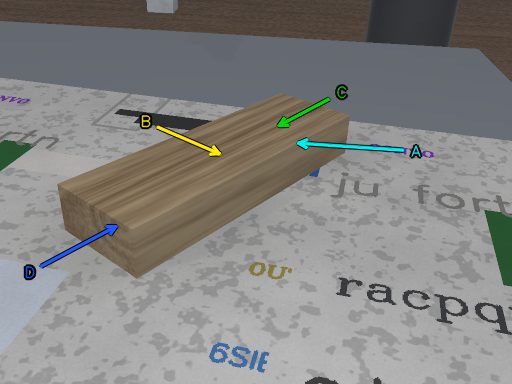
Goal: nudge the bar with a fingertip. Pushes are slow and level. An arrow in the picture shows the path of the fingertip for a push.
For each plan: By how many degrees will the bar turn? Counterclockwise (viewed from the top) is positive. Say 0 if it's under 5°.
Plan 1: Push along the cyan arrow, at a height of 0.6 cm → 16
